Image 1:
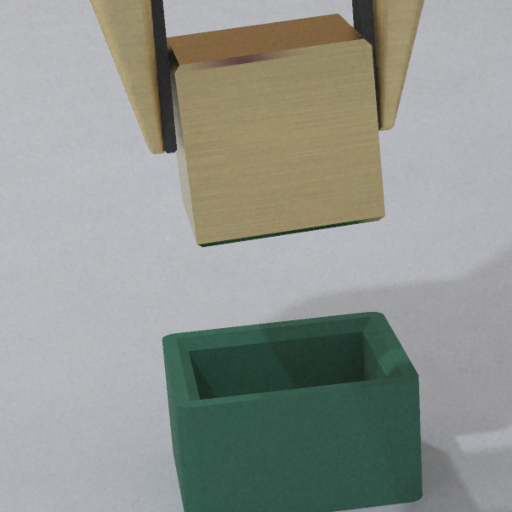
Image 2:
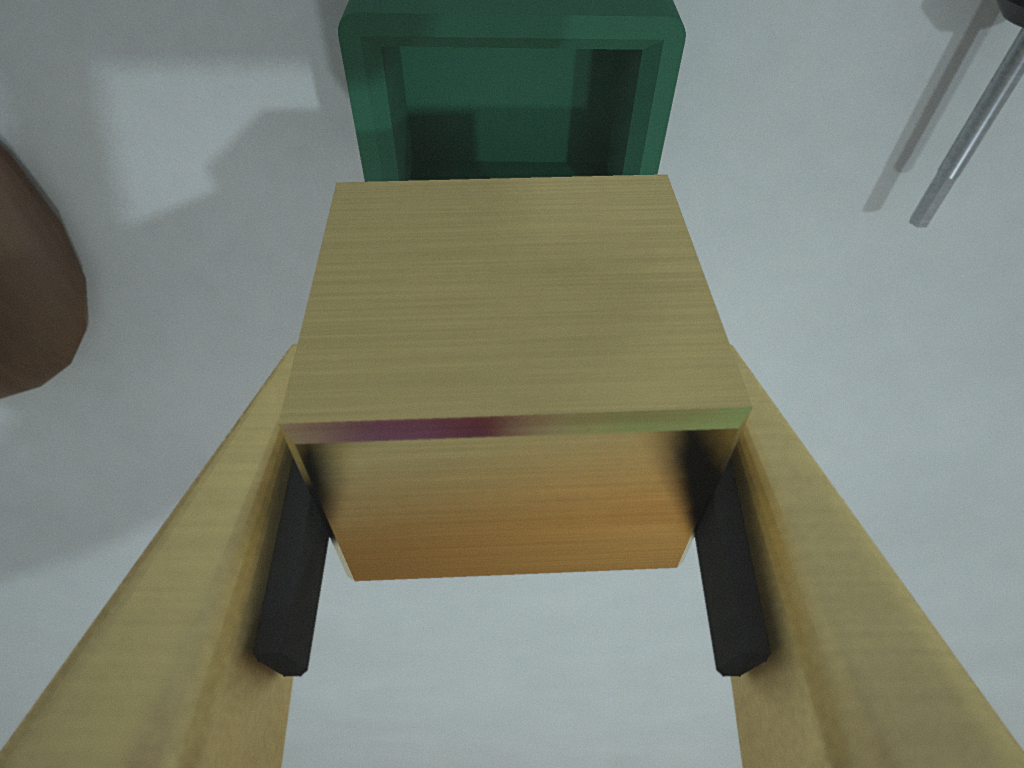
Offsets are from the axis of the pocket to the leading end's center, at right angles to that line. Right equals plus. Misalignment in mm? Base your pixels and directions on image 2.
-0.8 mm

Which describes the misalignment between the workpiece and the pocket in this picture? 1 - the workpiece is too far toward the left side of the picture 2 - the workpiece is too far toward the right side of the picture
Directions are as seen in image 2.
1

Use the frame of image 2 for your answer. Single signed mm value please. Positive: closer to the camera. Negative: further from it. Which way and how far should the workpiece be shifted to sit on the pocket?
-0.9

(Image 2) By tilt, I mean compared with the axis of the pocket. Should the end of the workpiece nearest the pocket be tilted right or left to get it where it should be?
right

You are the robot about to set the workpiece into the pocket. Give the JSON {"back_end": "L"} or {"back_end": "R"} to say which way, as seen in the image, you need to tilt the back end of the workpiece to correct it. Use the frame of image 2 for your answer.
{"back_end": "L"}
